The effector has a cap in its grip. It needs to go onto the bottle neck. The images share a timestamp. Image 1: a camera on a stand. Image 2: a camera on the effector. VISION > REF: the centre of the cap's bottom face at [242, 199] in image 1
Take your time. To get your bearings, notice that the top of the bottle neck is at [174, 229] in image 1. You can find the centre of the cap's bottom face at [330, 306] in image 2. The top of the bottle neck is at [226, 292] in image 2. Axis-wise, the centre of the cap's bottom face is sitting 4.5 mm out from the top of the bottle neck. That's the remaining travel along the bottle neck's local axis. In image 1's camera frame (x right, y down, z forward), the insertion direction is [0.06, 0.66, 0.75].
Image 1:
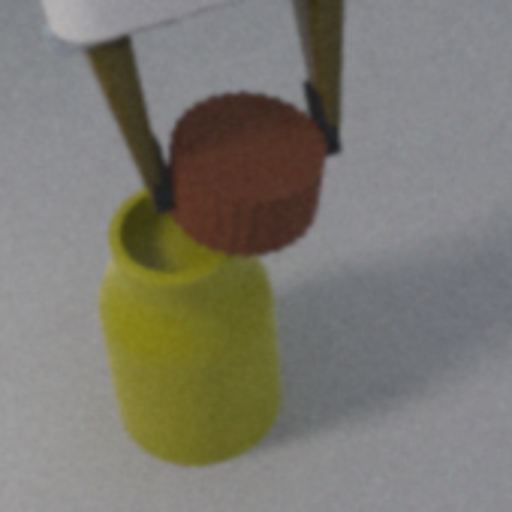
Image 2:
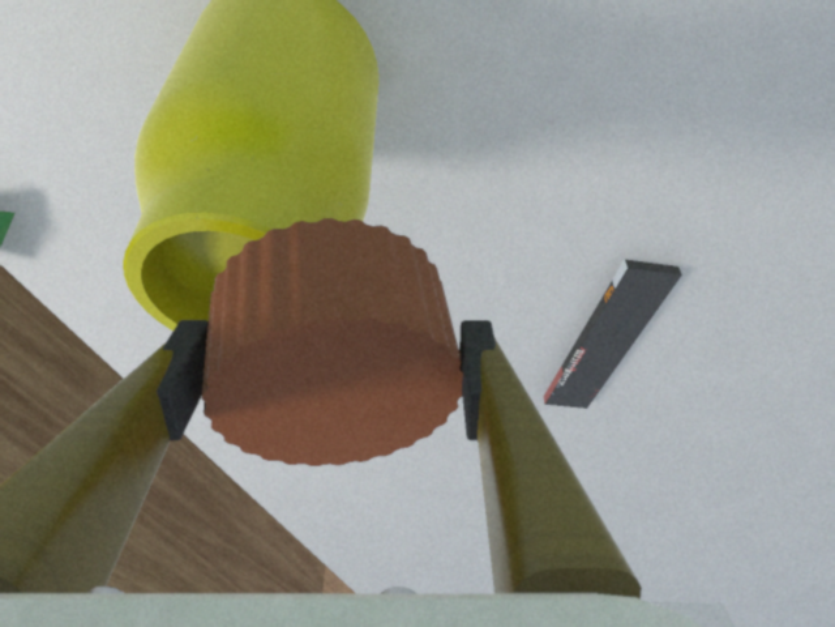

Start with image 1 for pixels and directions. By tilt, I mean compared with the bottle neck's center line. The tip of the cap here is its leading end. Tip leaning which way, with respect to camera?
Toward the camera.
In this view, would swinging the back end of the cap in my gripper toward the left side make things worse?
No
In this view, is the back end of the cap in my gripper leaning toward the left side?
No
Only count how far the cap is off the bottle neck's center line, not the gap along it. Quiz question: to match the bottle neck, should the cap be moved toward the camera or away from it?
Toward it
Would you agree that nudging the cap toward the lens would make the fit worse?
No
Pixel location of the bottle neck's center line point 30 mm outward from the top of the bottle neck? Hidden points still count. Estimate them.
[166, 177]
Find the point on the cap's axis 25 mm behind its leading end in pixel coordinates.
[247, 153]
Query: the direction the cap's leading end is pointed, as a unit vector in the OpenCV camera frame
[-0.09, 0.70, 0.71]
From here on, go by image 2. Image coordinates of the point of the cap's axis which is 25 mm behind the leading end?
[337, 388]
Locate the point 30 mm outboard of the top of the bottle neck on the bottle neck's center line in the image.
[199, 390]
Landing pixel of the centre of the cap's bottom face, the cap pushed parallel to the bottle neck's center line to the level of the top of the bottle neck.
[332, 293]
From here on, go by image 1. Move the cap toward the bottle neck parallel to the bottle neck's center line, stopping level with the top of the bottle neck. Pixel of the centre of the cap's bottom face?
[242, 207]
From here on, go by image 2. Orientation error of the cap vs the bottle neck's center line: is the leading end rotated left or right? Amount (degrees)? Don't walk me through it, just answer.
left, 8 degrees
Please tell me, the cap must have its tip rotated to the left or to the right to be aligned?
To the right.
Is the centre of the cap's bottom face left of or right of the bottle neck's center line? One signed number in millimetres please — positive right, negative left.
26.1
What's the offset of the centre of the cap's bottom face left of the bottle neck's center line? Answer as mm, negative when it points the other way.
-26.1
